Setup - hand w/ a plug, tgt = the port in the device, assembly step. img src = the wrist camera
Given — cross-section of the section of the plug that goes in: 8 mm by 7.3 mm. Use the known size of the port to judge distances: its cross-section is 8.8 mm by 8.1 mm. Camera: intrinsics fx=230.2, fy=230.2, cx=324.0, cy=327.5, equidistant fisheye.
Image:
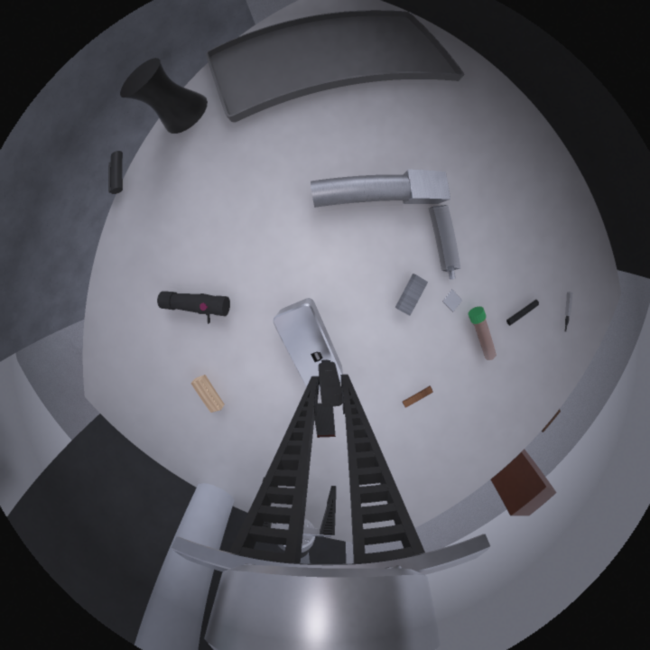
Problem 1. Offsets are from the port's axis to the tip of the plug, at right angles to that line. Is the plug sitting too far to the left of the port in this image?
No

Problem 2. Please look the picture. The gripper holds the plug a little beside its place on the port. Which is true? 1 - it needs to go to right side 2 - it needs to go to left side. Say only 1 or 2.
2

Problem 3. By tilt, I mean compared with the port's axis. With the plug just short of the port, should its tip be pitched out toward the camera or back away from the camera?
Out toward the camera

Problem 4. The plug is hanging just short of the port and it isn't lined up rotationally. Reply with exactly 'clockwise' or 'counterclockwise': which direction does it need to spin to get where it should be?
counterclockwise

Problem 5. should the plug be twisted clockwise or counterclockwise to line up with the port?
counterclockwise

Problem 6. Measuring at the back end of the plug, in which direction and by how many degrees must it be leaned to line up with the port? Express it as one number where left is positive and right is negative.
+4°

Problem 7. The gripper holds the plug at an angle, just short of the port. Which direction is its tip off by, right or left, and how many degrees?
Left, 4 degrees
